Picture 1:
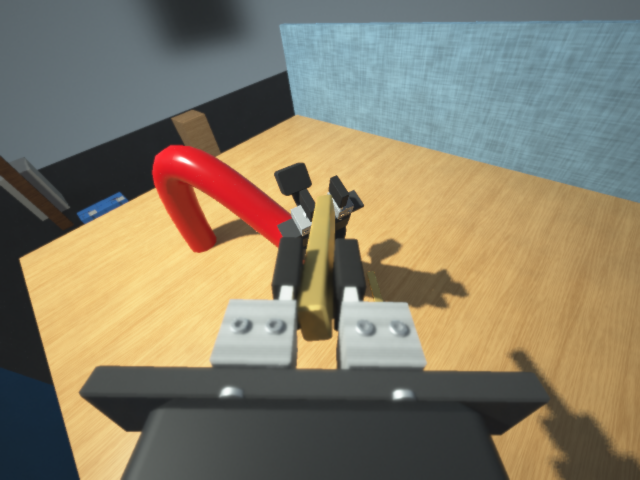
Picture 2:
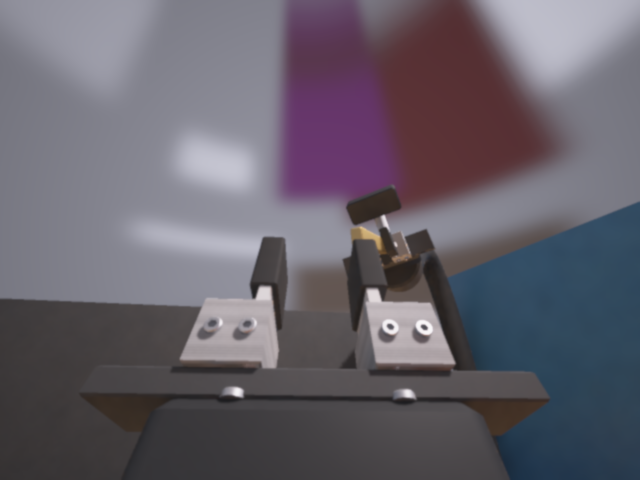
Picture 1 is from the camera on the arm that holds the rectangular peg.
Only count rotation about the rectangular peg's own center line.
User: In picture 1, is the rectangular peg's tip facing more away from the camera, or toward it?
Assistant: Away
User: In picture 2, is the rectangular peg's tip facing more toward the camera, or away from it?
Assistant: Toward
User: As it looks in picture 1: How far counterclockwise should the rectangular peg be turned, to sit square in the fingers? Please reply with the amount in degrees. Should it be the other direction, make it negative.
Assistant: -12.5
